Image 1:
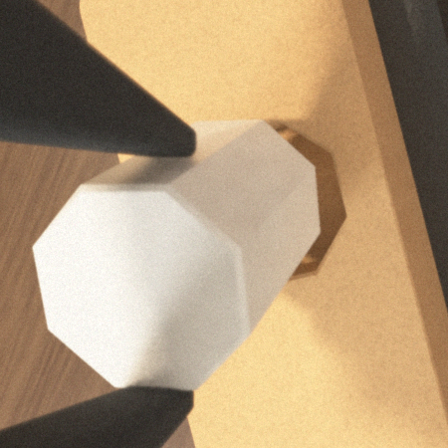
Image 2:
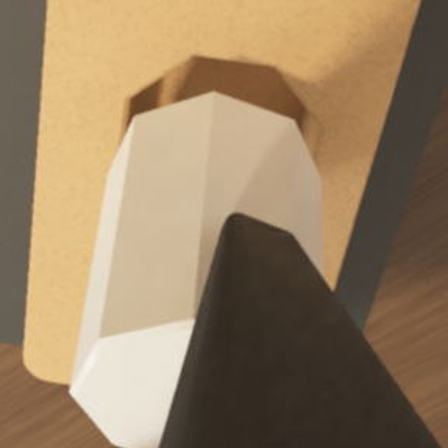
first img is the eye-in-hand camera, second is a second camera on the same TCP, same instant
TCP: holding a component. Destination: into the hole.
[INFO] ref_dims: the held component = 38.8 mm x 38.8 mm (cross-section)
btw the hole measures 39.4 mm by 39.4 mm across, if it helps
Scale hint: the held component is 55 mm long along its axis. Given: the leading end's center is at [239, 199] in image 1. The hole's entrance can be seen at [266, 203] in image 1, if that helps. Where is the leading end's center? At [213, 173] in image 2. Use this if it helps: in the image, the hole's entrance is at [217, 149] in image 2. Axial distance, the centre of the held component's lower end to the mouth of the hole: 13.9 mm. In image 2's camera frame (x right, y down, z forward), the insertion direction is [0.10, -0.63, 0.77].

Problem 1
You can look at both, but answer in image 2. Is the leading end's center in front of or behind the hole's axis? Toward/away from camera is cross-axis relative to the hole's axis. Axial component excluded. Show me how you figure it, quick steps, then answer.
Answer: Image 2: leading end at [213, 173], hole at [217, 149]
Image 1: leading end at [239, 199], hole at [266, 203]
Let g be the gap along the axis, d the offset away from image 2's camera, and s the offset to the right in image 2
s ≈ -0.5 mm
In image 2 it looks 4.6 mm out along the axis: 0.5 g + 0.87 d = 4.6
In image 1 it looks -2.6 mm across the axis (down is positive): 1.0 d - 0.09 s = -2.6
Solving: g = 13.8 mm, d = -2.6 mm
Final answer: In front
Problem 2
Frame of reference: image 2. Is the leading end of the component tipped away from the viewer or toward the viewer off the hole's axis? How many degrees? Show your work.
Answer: Leading end at [213, 173]
20 mm back along its center line: [207, 247]
If it were straight, that would be at [210, 230]
The difference has a component of 18.9 px away from the viewer
At about 4.5 px/mm, that's 18.9 / 4.5 = 4.2 mm
Its tail end leans asin(4.2 / 20) = 12° that way, so its leading end points toward the viewer
Final answer: 12 degrees toward
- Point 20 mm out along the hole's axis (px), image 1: [235, 212]
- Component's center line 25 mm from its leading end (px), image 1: [201, 234]
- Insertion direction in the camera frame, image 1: [0.25, -0.09, 0.96]
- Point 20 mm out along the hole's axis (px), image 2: [214, 201]
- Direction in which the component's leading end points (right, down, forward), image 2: [0.11, -0.77, 0.62]
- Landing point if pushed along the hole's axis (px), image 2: [216, 138]
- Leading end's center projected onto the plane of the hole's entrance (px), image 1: [260, 194]
